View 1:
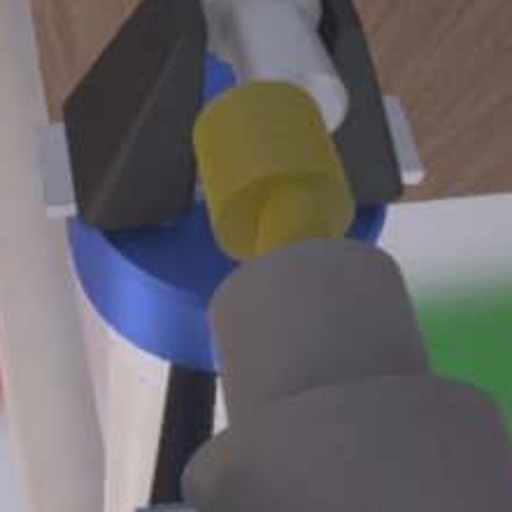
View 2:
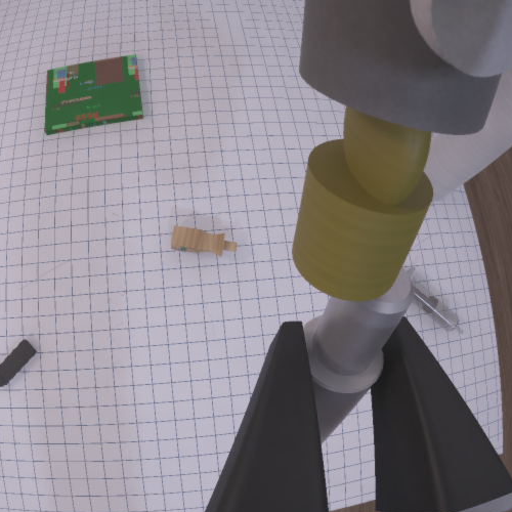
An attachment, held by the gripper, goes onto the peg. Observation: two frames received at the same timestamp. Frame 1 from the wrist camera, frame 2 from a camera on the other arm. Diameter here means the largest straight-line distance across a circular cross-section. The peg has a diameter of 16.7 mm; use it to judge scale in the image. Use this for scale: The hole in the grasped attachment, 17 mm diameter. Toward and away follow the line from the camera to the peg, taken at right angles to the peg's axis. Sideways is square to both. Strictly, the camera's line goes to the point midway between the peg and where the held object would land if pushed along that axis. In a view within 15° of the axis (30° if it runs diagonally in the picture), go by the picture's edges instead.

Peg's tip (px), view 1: (303, 116)
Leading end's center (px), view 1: (258, 129)
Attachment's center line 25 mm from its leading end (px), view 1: (292, 246)
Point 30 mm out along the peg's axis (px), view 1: (357, 252)
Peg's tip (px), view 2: (381, 276)
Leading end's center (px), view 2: (345, 258)
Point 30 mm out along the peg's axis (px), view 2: (436, 149)
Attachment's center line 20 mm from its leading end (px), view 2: (372, 172)
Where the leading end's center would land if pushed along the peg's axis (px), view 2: (340, 271)
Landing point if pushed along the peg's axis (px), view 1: (252, 113)
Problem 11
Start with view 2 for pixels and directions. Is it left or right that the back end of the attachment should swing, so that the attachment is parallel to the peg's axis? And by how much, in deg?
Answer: 1° right
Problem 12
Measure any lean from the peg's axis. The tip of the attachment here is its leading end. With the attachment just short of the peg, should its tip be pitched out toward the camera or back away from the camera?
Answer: Out toward the camera
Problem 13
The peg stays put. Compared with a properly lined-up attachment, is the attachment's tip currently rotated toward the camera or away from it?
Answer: The tip is rotated 2° away from the camera.
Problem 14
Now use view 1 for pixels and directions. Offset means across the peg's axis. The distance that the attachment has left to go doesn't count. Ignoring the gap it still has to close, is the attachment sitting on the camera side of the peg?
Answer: Yes
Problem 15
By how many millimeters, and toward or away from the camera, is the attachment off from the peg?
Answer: 4.6 mm toward the camera.
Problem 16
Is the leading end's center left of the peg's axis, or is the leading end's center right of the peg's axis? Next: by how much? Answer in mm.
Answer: 7.8 mm left
